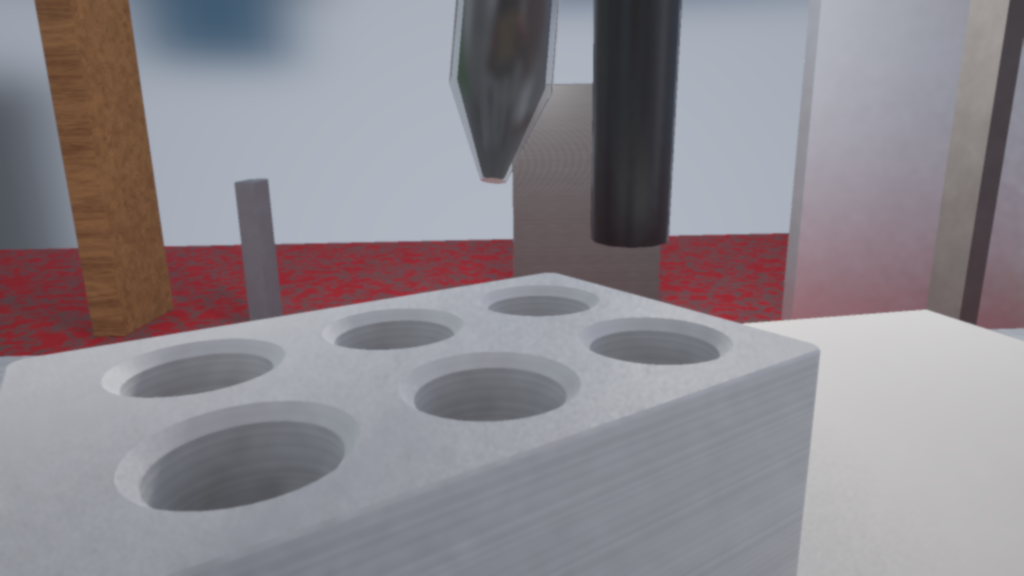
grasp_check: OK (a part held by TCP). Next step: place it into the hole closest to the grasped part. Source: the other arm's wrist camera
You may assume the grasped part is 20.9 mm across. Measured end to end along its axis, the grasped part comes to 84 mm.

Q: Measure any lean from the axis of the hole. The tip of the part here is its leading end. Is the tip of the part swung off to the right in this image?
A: No.
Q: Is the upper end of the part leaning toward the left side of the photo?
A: No
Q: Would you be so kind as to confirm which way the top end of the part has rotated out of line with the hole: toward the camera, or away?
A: Away
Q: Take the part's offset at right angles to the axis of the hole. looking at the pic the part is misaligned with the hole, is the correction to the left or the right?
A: to the right
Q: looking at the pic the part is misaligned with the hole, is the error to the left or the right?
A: to the left
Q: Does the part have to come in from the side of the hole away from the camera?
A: No
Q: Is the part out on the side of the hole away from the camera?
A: No
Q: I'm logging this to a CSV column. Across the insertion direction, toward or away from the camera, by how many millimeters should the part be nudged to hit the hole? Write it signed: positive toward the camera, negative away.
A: -1.5
